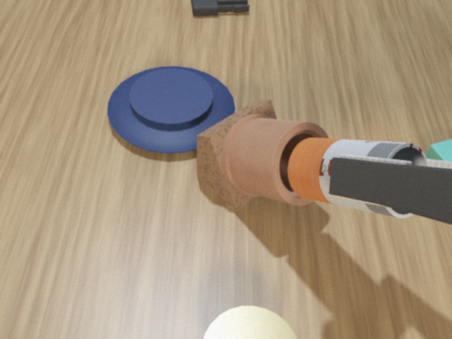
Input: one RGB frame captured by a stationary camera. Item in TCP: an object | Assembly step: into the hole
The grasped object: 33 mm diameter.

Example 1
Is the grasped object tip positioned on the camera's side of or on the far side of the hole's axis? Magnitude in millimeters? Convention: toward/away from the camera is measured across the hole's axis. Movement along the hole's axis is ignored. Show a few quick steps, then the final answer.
Leading end at (311, 168), hole at (304, 164)
Gap along the axis ≈ 7.9 mm
Pushed straight in, it lands at (300, 166)
Its miss has a component of 3.6 px towards the camera
Scale that way ≈ 1.28 px/mm
Offset = 3.6 / 1.28 = 2.8 mm
=> 2.8 mm to the camera's side
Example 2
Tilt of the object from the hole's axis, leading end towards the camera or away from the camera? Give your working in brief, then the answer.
If it were straight, the object would be seen about 47° from end-on
It's seen about 43° from end-on
Its tail end leans 47 - 43 = 4° towards the camera, so its leading end points away from the camera
=> Away
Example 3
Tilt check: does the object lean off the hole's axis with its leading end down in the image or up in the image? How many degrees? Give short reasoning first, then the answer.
Leading end at (311, 168)
10 mm back along its center line: (324, 170)
If it were straight, that would be at (325, 171)
The difference has a component of 0.7 px up in the image
At about 1.93 px/mm, that's 0.7 / 1.93 = 0.4 mm
Its tail end leans asin(0.4 / 10) = 2° that way, so its leading end points down in the image
=> 2° down
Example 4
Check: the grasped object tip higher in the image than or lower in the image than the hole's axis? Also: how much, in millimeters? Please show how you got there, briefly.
Leading end at (311, 168), hole at (304, 164)
Gap along the axis ≈ 7.9 mm
Pushed straight in, it lands at (300, 166)
Its miss has a component of 2.9 px down in the image
Scale that way ≈ 1.83 px/mm
Offset = 2.9 / 1.83 = 1.6 mm
=> 1.6 mm lower
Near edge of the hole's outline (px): (282, 160)
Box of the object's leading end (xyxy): [287, 137, 333, 198]
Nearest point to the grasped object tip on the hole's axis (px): (315, 166)
